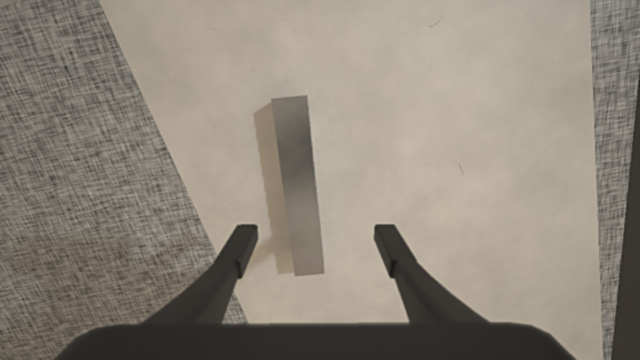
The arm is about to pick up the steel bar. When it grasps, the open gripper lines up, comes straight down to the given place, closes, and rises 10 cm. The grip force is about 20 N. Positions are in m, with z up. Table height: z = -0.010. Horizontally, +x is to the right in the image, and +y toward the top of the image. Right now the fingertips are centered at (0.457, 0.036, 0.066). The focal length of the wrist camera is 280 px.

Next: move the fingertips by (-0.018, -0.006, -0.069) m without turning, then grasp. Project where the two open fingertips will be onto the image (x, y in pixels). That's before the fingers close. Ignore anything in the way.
(252, 195) and (328, 195)

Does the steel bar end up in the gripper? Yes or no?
Yes

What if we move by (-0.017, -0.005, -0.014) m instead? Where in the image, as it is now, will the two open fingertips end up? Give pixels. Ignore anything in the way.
(232, 229) and (336, 229)

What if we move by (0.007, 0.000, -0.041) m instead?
(283, 201) and (372, 201)

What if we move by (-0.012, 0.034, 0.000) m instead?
(227, 162) and (351, 162)

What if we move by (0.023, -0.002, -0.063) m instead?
(309, 194) and (388, 194)

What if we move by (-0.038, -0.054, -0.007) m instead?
(198, 316) and (298, 316)

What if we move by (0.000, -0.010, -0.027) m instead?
(268, 226) and (363, 226)

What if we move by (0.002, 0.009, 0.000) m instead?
(260, 214) and (378, 214)

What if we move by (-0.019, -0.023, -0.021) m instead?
(234, 252) and (331, 252)
